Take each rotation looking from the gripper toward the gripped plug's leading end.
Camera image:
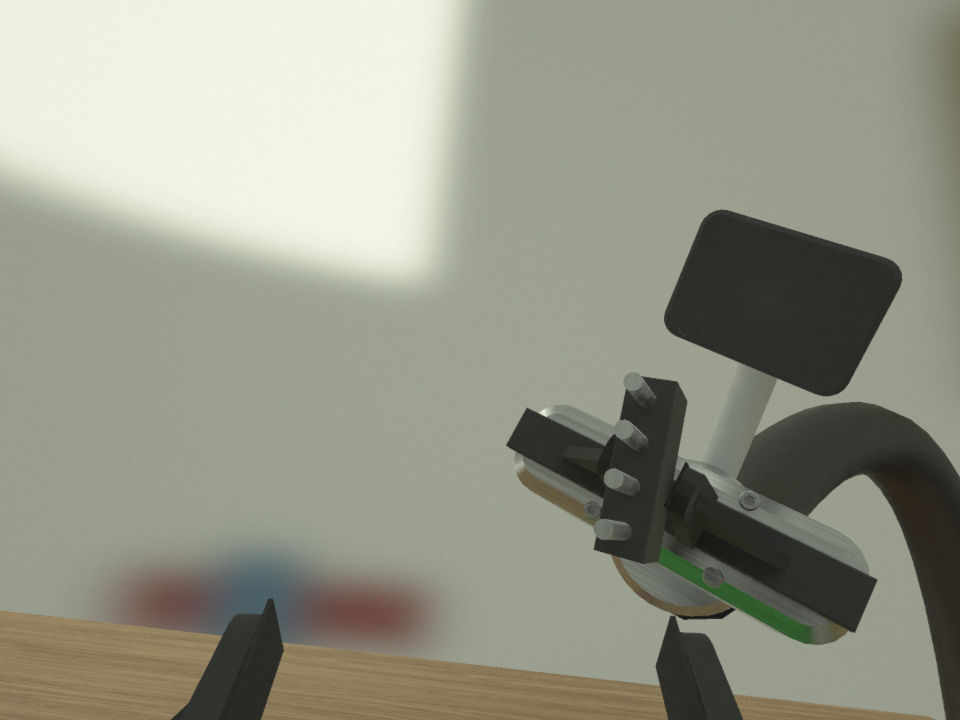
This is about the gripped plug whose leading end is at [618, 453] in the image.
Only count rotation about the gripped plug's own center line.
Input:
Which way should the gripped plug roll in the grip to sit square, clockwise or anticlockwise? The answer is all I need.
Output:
Anticlockwise
